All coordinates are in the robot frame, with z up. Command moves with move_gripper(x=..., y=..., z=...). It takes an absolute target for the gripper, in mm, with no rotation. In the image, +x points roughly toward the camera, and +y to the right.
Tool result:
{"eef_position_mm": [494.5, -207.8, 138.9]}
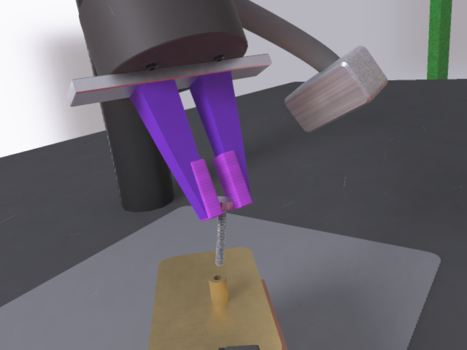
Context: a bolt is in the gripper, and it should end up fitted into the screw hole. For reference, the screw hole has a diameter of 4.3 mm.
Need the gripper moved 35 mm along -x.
move_gripper(x=459.5, y=-207.8, z=138.9)

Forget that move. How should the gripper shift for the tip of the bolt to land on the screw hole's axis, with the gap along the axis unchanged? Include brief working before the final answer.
Now at [494.5, -207.8, 138.9]
Move by [-3.1, -1.8, 0.0]
x: 494.5 - 3.1 = 491.4
y: -207.8 - 1.8 = -209.6
z: 138.9 + 0.0 = 138.9
So: move_gripper(x=491.4, y=-209.6, z=138.9)
